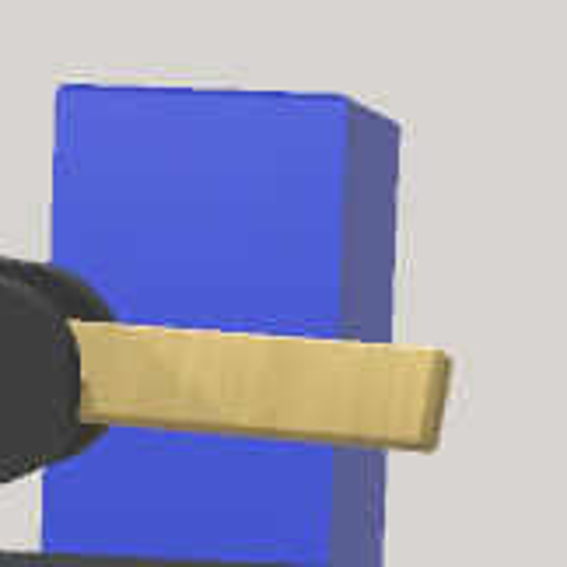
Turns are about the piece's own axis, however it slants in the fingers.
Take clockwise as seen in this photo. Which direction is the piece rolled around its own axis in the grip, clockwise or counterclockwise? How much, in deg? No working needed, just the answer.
25° clockwise
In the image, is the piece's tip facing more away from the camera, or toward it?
Toward
